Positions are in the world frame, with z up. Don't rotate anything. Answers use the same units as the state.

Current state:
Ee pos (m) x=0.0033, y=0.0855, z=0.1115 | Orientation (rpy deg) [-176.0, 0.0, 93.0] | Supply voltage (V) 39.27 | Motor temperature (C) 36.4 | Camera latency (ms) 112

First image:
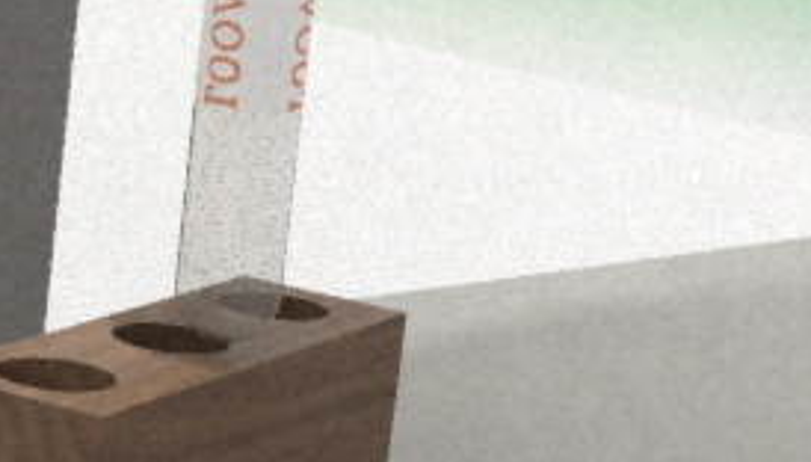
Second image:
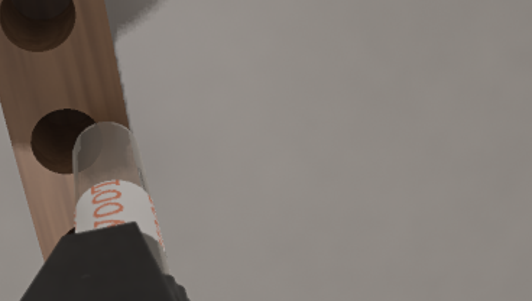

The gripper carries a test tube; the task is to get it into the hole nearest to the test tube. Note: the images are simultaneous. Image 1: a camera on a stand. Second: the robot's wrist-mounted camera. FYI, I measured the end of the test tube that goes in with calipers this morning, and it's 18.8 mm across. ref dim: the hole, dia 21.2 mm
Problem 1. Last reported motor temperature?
36.4 C
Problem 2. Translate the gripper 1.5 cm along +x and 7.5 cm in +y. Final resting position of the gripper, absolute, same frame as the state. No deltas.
x=0.0183, y=0.1605, z=0.1115
